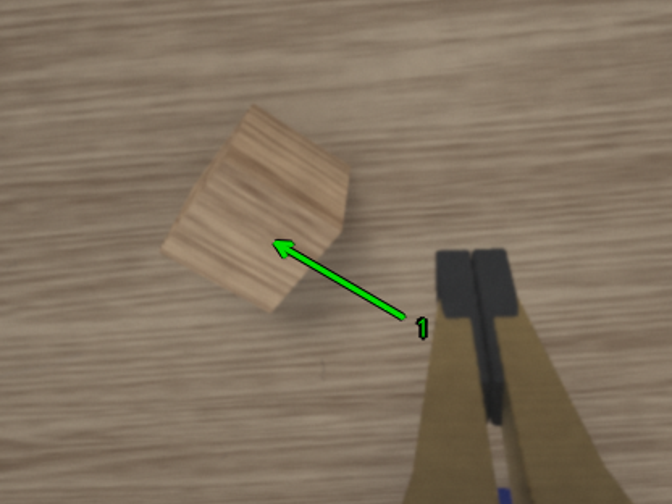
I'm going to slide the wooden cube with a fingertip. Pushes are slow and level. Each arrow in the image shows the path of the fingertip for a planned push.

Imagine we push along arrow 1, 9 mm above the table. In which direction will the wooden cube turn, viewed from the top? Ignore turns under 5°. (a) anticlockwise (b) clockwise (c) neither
b
